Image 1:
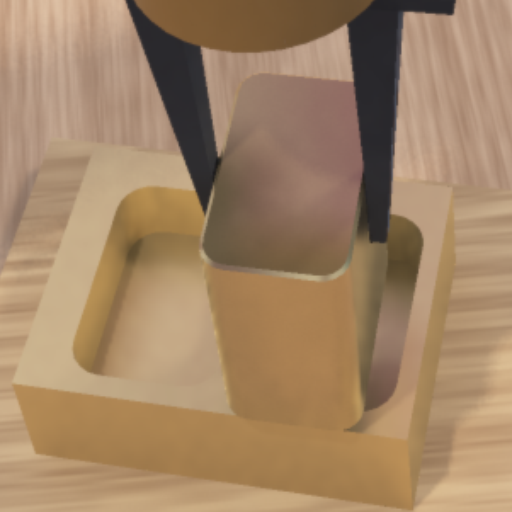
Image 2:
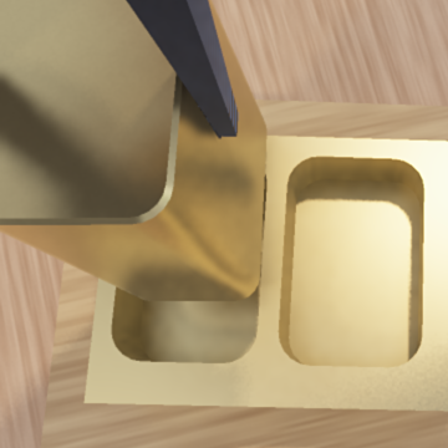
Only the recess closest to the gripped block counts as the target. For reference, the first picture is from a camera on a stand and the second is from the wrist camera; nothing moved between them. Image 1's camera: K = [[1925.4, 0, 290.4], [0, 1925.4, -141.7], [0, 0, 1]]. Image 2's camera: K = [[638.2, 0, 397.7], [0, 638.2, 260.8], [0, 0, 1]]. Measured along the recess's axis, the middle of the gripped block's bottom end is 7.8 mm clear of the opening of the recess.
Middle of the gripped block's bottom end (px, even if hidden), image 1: x=309, y=327
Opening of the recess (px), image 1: x=335, y=303
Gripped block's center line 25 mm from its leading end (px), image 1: x=303, y=278
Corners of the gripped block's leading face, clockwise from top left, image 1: x=265, y=232, x=387, y=246, x=357, y=432, x=226, y=414
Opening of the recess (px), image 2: x=191, y=253
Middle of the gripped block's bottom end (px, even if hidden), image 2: x=201, y=203
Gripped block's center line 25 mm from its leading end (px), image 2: x=172, y=171
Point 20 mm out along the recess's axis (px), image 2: x=170, y=238
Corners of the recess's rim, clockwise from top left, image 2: x=130, y=149, x=269, y=154, x=255, y=364, x=107, y=360
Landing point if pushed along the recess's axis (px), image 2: x=208, y=210
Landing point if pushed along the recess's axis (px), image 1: x=311, y=343
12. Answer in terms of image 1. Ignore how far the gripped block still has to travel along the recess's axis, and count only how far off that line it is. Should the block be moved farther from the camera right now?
Yes
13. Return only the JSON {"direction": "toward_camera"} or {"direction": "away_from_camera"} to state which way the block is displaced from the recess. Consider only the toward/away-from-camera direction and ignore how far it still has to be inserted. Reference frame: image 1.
{"direction": "toward_camera"}
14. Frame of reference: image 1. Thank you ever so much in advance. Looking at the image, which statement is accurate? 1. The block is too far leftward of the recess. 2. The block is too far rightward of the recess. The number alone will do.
1
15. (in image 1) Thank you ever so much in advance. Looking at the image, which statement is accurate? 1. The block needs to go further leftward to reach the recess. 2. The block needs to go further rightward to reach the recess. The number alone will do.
2
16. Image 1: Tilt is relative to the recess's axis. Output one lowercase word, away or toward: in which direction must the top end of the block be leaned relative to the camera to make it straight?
away
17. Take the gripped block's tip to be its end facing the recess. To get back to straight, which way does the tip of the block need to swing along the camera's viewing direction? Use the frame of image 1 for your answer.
Toward the camera
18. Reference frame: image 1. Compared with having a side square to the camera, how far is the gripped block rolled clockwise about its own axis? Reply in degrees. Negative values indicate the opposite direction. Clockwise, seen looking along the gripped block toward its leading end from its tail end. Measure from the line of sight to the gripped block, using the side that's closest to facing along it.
16
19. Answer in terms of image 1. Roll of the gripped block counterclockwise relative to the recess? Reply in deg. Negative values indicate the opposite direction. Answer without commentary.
1
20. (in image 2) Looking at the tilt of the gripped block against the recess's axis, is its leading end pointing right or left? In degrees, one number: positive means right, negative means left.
1
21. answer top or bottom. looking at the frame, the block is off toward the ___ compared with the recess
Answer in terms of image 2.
top
